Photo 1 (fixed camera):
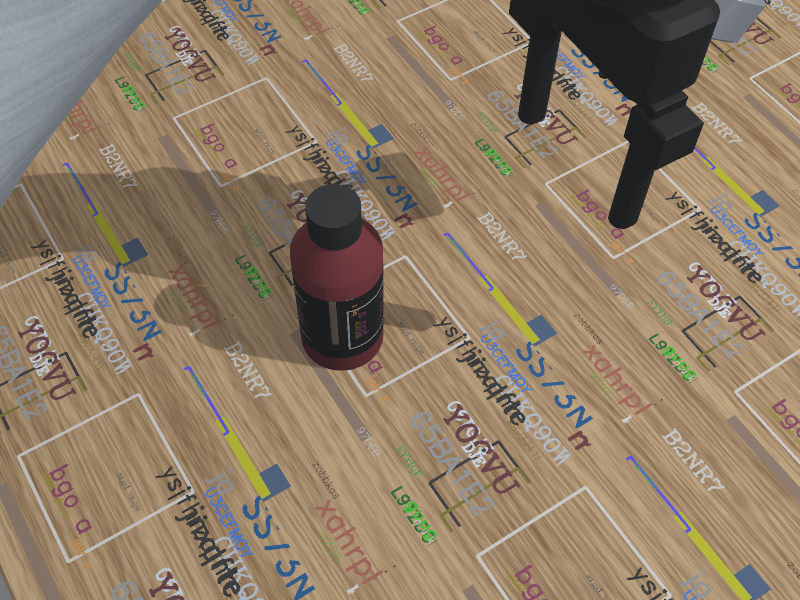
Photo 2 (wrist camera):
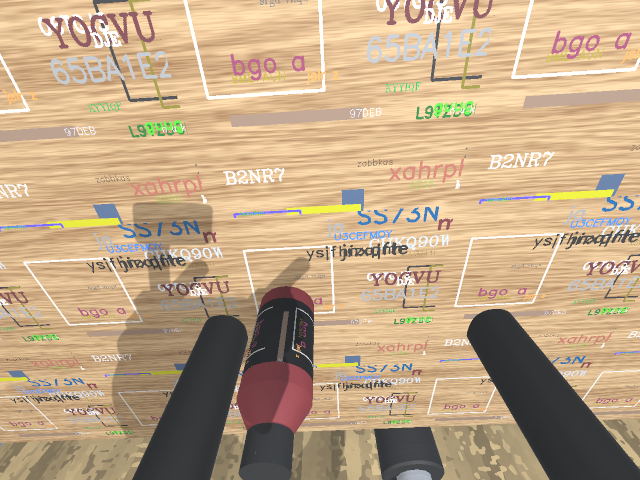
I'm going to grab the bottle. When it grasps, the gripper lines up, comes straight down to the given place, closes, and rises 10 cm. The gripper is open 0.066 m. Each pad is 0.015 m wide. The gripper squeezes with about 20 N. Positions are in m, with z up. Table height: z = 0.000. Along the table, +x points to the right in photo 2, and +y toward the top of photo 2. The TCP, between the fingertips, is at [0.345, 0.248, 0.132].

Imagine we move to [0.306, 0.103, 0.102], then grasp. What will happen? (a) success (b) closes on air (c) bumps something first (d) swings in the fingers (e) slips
b

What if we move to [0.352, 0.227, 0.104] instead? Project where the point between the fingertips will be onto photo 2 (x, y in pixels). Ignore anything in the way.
[362, 310]

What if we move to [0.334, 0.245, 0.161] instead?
[324, 442]

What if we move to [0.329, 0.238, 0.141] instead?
[304, 374]

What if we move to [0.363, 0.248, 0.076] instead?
[380, 236]
